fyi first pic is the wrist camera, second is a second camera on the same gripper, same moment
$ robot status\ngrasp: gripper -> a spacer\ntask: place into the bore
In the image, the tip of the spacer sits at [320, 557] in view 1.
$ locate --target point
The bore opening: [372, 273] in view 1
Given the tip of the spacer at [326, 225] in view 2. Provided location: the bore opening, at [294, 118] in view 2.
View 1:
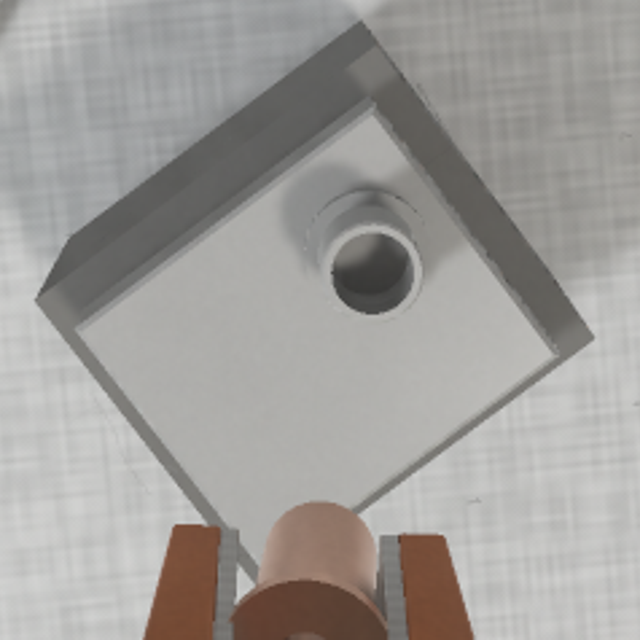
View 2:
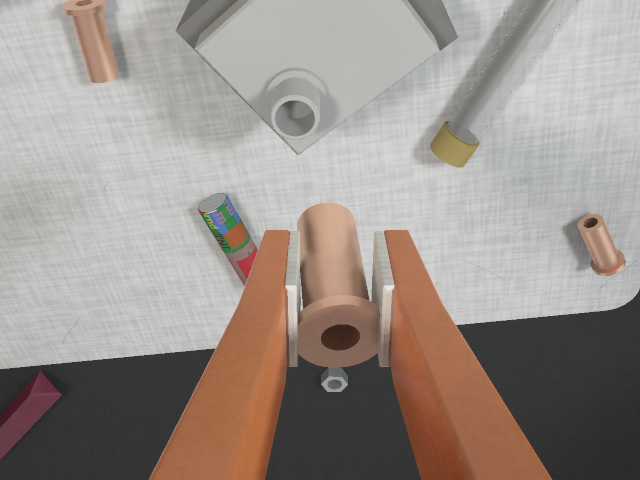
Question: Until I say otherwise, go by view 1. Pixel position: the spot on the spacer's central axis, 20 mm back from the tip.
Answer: [309, 634]

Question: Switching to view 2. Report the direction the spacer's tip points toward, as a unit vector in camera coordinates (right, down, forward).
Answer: [-0.07, -0.65, 0.75]

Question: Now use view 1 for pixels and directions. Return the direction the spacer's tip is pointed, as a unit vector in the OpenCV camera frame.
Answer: [0.04, -0.02, 1.00]

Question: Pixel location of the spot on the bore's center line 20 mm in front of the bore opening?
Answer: [381, 309]

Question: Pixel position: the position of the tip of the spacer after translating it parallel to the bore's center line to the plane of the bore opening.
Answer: [307, 363]

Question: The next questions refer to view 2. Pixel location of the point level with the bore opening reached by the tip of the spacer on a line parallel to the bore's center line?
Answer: [324, 75]

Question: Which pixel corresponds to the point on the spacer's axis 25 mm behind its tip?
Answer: [338, 324]

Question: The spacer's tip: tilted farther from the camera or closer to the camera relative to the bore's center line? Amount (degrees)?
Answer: Closer, 3°

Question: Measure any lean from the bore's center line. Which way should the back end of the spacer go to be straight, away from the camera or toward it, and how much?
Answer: Toward the camera, 3 degrees.

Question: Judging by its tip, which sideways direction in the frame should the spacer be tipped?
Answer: Right

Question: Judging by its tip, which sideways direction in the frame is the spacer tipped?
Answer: Left

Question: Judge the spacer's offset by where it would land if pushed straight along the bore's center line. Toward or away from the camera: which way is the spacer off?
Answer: Toward the camera

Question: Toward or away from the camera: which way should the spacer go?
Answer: Away from the camera

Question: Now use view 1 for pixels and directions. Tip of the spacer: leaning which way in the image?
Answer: Right

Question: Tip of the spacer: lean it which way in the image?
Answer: Left

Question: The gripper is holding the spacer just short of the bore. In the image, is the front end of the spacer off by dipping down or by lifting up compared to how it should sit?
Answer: down

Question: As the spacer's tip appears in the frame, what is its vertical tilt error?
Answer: Tip tilted down
